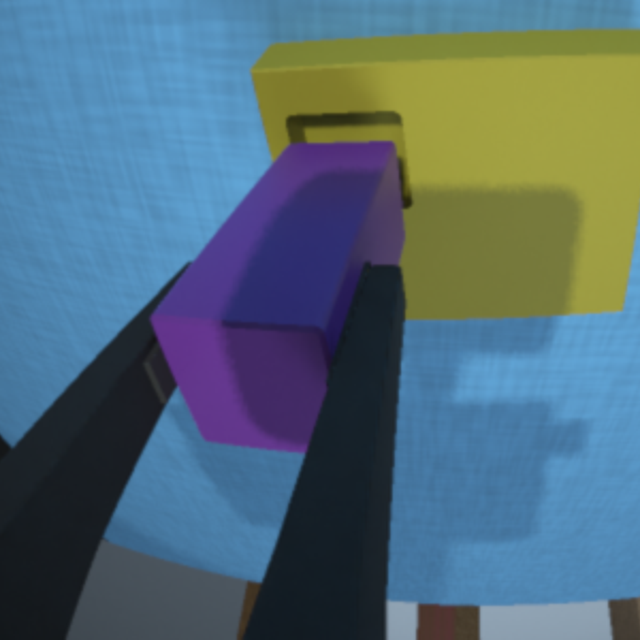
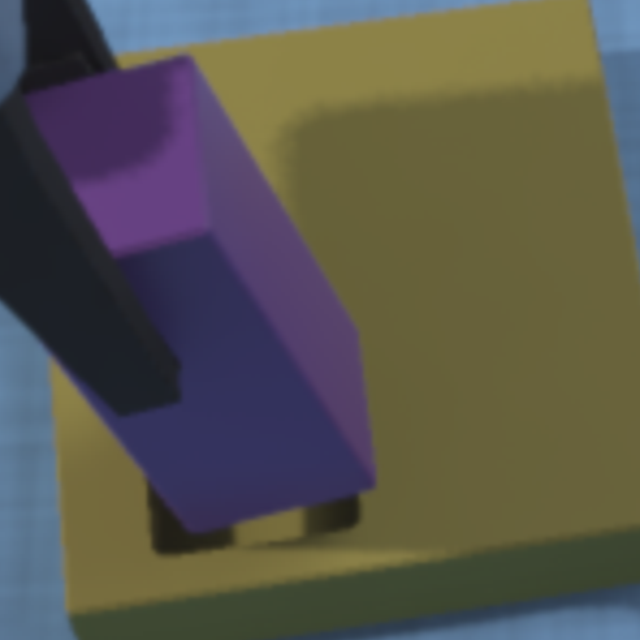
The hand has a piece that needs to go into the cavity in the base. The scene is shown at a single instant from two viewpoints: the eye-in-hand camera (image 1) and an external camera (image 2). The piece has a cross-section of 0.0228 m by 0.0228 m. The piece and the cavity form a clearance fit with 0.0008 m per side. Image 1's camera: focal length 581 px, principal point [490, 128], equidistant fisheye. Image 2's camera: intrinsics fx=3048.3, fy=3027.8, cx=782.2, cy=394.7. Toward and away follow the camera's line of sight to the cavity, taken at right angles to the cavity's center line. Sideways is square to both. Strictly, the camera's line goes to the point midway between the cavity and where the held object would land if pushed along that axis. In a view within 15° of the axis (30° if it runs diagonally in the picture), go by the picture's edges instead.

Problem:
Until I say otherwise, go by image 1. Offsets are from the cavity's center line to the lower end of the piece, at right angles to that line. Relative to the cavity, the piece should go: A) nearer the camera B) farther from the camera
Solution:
A

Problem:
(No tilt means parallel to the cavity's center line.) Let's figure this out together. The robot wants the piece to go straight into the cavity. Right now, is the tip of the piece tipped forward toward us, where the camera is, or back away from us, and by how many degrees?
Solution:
Back away from us, 10 degrees.

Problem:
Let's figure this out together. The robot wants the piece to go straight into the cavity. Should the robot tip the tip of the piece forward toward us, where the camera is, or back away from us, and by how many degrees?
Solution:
Forward toward us, 10 degrees.

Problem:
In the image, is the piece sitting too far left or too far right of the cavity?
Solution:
Right

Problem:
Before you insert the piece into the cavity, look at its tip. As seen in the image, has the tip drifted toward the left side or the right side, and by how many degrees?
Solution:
The right side, 5 degrees

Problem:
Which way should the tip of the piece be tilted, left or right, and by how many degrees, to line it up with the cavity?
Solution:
Left, 5 degrees
